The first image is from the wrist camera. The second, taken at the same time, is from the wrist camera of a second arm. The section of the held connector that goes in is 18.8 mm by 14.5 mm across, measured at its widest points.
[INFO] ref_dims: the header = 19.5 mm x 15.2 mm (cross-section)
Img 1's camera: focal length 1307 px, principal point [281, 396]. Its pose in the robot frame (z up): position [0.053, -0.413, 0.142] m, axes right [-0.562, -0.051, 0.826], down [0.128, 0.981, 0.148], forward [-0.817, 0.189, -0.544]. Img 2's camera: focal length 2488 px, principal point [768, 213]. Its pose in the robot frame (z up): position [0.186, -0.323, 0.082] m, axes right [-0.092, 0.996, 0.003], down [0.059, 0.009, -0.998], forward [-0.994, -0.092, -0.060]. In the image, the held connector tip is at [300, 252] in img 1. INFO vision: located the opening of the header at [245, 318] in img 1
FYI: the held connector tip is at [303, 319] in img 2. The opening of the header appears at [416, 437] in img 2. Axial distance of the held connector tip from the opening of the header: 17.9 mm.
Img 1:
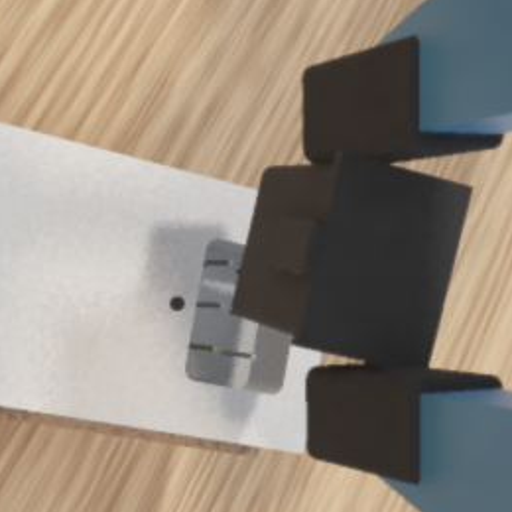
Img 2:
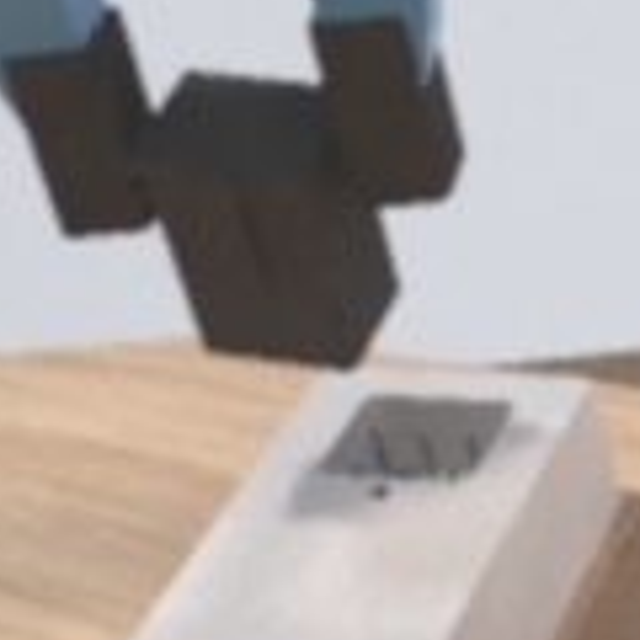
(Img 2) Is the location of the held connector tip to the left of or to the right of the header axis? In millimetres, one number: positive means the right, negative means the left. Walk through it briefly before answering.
Tip at [303, 319], header at [416, 437]
Gap along the axis ≈ 17.9 mm
Pushed straight in, it lands at [342, 447]
Its miss has a component of 74.3 px to the left
Scale that way ≈ 8.87 px/mm
Offset = 74.3 / 8.87 = 8.4 mm
Answer: -8.4
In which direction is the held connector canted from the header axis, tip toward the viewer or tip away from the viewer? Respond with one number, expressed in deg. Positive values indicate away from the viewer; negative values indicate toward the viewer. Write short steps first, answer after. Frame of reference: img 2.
Tip at [303, 319]
20 mm back along its center line: [261, 184]
If it were straight, that would be at [257, 165]
The difference has a component of 16.1 px toward the viewer
At about 4.37 px/mm, that's 16.1 / 4.37 = 3.7 mm
Its back end leans asin(3.7 / 20) = 11° that way, so its tip points away from the viewer
Answer: 11
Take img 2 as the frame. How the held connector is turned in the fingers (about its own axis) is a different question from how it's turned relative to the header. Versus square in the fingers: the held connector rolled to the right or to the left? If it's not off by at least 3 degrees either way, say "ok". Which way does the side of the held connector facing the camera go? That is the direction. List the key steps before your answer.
Across its tip, its midline runs from [227, 309] to [381, 329]
Square in the fingers, that would run from [220, 323] to [386, 315]
So it's rolled about 14° to the left
Answer: Left
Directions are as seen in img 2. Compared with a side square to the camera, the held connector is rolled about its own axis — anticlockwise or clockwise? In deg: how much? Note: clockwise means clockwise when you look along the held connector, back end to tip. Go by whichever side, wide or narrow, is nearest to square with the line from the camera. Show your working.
Across its tip, its midline runs from [227, 309] to [381, 329]
Square to the camera, that would run from [220, 345] to [385, 293]
So it's rolled about 35° clockwise
Answer: Clockwise, 35 degrees
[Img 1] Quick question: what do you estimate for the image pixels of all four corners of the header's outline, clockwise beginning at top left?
[208, 236], [306, 259], [281, 396], [182, 379]
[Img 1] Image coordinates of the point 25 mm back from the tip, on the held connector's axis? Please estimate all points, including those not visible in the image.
[374, 264]
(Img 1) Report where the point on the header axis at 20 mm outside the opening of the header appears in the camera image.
[315, 322]
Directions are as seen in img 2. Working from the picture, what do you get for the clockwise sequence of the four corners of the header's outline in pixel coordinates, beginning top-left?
[366, 393], [518, 401], [469, 483], [312, 473]
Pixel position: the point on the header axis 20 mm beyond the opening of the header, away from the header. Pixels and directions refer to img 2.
[376, 292]
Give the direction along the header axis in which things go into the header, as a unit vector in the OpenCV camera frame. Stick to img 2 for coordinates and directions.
[0.15, 0.84, 0.52]
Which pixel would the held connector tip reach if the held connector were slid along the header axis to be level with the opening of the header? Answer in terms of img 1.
[238, 254]
